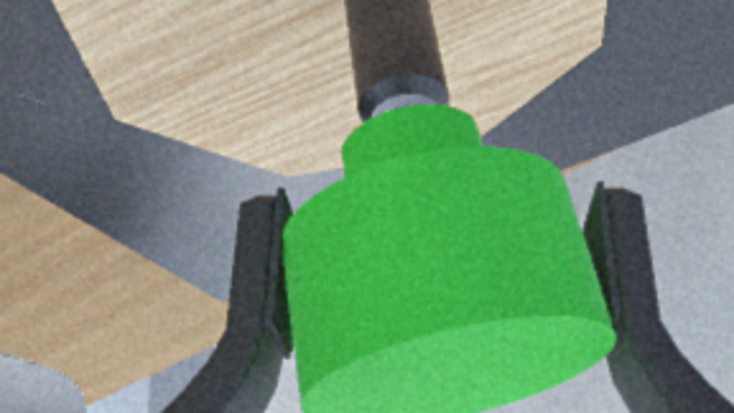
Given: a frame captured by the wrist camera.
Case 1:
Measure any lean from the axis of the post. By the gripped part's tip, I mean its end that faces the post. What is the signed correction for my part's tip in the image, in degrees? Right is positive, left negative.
2°

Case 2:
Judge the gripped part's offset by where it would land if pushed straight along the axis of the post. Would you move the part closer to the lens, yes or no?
No

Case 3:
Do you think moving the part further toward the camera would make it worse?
Yes

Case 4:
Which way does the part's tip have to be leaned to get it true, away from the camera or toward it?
Away
